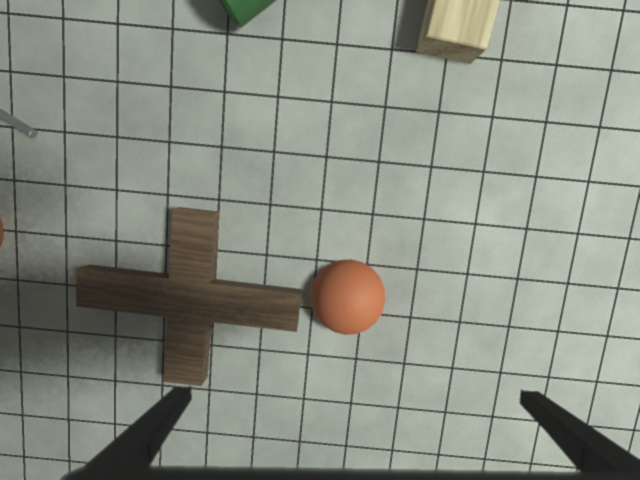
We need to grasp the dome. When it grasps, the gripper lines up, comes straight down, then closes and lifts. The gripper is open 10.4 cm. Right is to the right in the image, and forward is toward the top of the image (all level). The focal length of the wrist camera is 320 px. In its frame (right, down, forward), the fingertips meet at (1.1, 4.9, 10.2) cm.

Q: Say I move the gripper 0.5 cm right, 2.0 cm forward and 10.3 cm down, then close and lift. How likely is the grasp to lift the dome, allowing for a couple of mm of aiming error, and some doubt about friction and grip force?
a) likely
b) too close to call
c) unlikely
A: c

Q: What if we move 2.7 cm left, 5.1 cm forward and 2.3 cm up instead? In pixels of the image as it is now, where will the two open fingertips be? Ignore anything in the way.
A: (21, 247) and (478, 250)

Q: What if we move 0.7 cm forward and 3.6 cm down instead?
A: (225, 326) and (469, 328)

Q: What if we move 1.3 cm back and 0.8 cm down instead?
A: (202, 412) and (500, 416)

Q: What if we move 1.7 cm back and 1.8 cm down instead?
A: (213, 404) and (487, 407)

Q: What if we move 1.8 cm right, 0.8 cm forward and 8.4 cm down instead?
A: (282, 291) and (464, 292)

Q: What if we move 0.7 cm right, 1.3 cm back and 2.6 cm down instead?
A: (235, 384) and (494, 387)

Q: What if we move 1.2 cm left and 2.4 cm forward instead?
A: (148, 319) and (485, 322)

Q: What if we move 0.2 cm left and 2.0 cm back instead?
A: (188, 448) and (507, 452)
